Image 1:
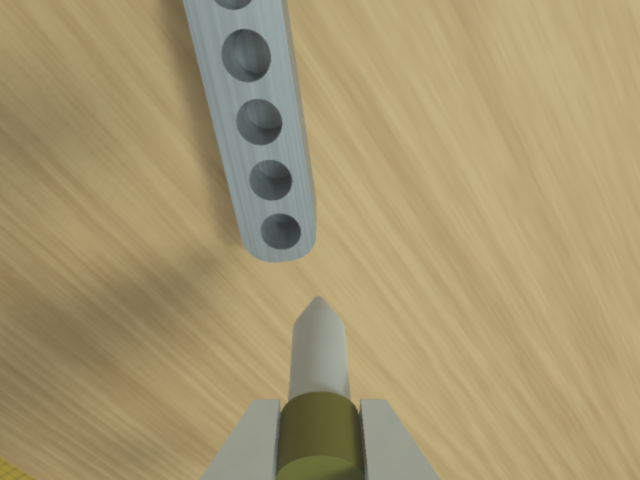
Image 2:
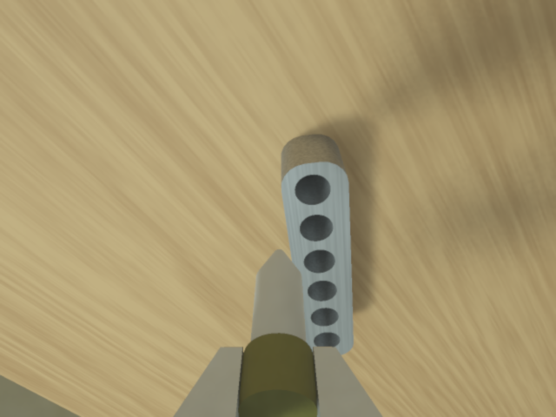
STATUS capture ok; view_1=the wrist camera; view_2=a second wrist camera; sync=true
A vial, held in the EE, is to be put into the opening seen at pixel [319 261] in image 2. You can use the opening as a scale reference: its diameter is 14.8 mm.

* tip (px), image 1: (318, 300)
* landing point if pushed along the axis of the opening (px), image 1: (318, 234)
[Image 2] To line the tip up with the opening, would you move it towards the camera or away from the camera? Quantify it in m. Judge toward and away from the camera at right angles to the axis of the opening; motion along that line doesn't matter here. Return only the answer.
0.0420 m away
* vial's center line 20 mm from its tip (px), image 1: (319, 353)
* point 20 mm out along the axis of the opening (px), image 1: (250, 139)
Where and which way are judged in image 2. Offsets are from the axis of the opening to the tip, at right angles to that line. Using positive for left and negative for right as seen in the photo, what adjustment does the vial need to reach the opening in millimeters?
-14.9 mm
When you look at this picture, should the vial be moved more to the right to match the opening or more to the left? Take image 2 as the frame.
right
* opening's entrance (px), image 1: (259, 122)
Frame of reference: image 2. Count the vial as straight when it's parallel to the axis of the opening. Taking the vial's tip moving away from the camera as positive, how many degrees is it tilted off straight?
3°
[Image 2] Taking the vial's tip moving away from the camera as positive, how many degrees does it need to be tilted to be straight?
-3°
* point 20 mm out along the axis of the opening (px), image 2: (323, 293)
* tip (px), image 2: (279, 253)
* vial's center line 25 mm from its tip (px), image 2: (278, 313)
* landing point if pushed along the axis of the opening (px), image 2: (278, 187)
